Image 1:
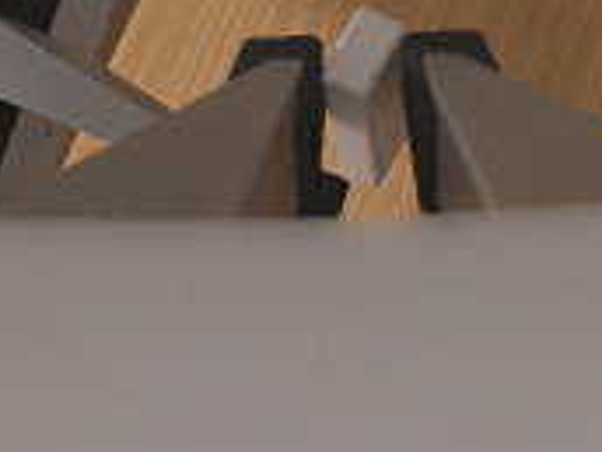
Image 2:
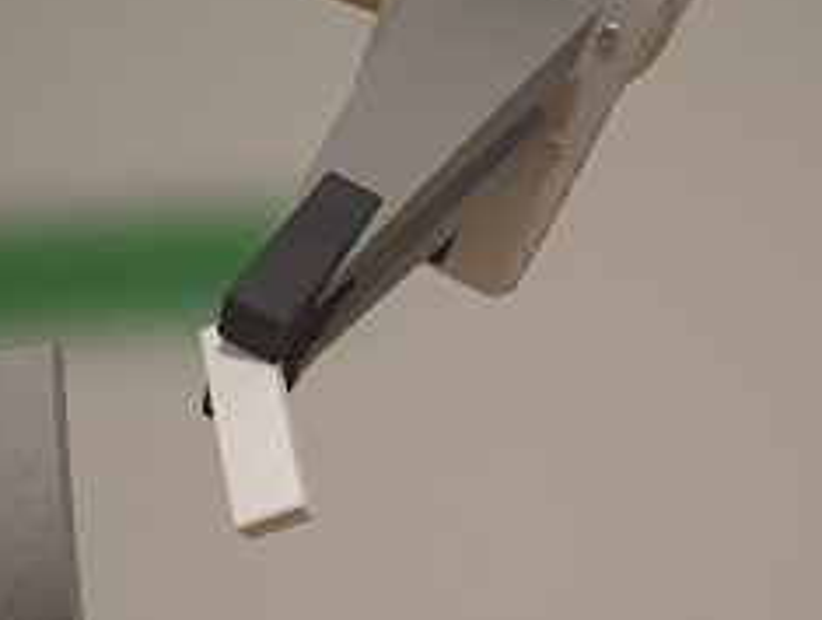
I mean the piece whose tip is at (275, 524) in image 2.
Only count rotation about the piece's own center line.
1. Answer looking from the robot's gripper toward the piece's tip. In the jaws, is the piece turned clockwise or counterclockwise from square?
Clockwise
